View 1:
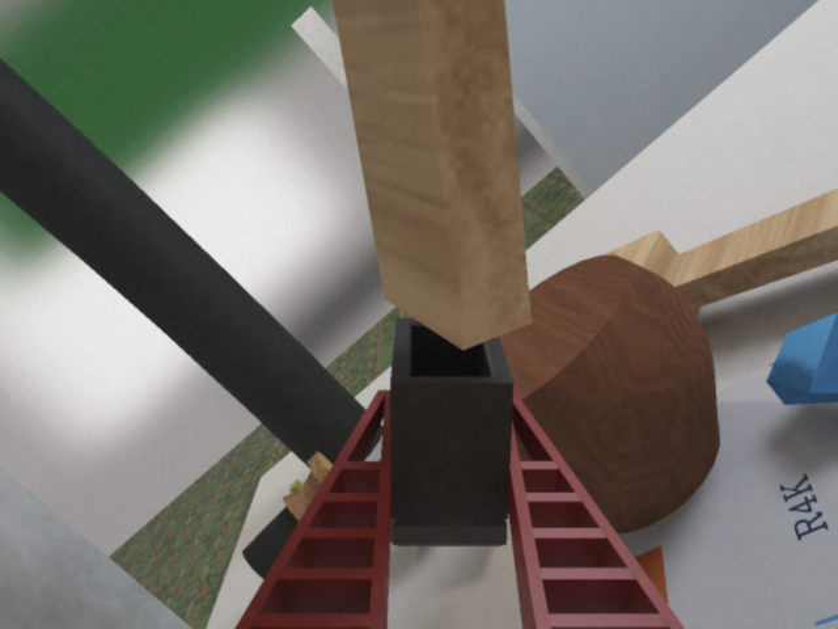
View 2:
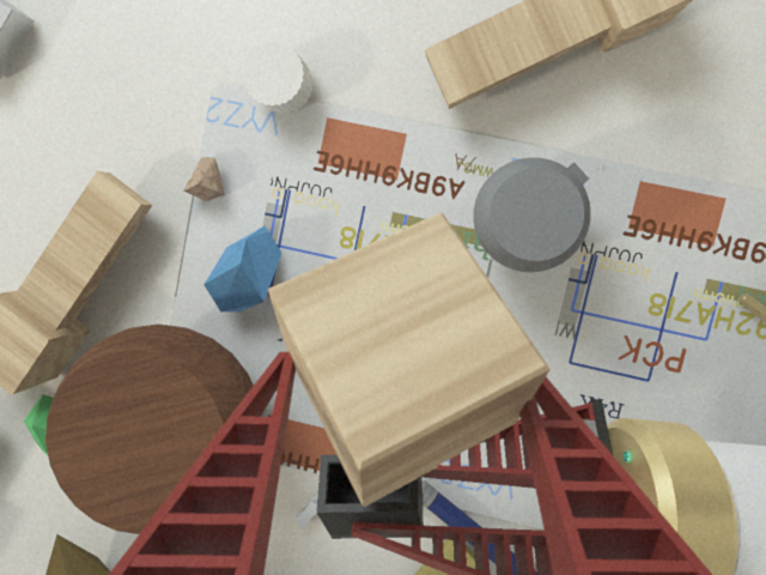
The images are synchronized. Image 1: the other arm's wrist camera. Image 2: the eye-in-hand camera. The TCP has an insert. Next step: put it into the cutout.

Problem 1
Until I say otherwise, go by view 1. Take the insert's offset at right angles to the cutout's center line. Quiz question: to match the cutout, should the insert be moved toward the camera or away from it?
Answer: Away from it
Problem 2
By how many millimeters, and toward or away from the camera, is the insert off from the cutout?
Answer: 11 mm toward the camera.
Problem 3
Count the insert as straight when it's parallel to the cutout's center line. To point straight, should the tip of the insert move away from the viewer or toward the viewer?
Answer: toward
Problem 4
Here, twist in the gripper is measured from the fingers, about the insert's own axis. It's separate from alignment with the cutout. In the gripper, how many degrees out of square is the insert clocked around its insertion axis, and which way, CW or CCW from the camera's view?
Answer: 28.4° CCW
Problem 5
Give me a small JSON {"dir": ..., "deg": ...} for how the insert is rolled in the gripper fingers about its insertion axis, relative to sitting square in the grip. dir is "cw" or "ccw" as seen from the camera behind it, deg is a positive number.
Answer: {"dir": "ccw", "deg": 28.4}
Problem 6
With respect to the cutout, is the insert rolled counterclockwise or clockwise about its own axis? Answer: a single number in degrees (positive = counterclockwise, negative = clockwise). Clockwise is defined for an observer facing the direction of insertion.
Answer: 28.4
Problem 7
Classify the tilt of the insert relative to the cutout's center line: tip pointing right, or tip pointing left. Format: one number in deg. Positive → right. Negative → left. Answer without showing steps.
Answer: 7.7
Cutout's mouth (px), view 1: x=447, y=346
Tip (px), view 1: x=453, y=310
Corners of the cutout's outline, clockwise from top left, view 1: x=411, y=323, x=479, y=323, x=492, y=375, x=409, y=375
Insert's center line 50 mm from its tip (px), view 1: x=417, y=40
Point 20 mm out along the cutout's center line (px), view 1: x=449, y=255
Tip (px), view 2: x=391, y=469
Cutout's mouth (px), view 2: x=367, y=481
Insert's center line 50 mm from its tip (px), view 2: x=395, y=432
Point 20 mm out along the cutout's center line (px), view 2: x=361, y=462
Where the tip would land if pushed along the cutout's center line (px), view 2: x=394, y=480
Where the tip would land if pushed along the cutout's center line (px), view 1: x=452, y=365
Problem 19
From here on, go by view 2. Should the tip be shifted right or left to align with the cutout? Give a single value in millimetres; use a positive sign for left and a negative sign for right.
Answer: 10
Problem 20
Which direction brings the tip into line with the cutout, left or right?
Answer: Left
